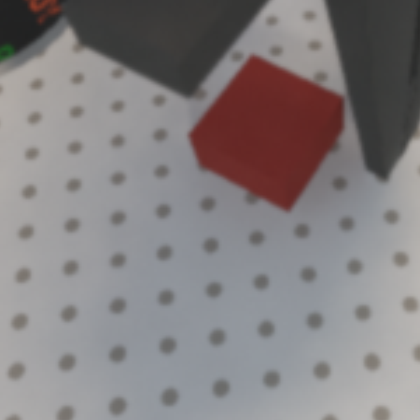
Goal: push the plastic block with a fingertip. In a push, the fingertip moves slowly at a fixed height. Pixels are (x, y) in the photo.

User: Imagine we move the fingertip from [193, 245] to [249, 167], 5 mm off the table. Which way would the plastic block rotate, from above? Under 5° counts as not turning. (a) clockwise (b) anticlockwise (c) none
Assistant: c
